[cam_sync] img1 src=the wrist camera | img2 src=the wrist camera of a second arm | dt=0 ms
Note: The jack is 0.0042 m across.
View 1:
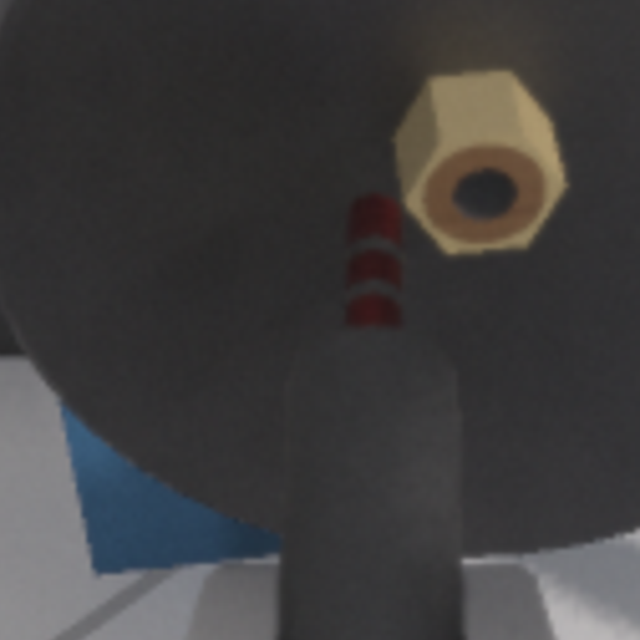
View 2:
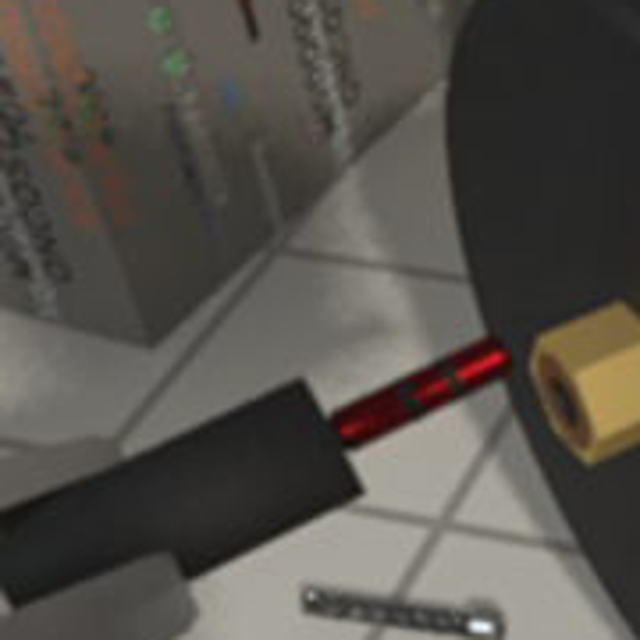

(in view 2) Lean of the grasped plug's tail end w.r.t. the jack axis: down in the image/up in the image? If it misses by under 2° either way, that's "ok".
Down
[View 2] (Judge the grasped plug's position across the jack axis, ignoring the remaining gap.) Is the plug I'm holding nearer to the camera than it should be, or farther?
It's farther than it should be.
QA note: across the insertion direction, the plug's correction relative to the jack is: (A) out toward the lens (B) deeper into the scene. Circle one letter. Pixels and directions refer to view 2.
A
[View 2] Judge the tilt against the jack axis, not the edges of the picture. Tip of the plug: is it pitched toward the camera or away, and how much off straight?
Toward, 10°
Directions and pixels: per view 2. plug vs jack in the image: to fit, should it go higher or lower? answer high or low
low
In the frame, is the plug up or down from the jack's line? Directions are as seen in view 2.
It's up from the line in the frame.
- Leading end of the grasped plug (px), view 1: [374, 207]
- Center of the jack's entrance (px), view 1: [484, 194]
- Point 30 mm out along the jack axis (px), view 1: [554, 541]
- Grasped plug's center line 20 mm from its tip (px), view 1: [372, 465]
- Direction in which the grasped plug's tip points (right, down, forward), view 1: [0.01, -0.69, 0.72]
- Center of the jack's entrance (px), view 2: [563, 402]
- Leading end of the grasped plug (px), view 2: [506, 351]
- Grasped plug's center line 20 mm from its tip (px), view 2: [259, 472]
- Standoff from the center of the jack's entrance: 0.09 cm
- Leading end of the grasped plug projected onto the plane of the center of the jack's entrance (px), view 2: [516, 347]
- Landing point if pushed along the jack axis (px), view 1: [373, 198]
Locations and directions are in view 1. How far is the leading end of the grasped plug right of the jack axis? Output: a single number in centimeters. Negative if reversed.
-0.70
